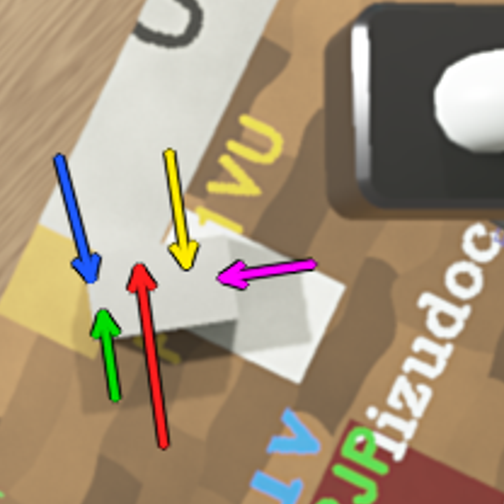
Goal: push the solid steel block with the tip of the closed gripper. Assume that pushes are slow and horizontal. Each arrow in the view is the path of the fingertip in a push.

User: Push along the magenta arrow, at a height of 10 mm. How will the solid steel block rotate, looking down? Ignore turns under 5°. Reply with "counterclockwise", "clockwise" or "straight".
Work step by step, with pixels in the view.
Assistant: The push goes from [311, 264] to [223, 277].
In the view, it goes mostly left.
The center of mass is at [162, 287].
The push's line passes through the center of mass.
Pushing left, through the center of mass, slides it with almost no turn.
Answer: straight
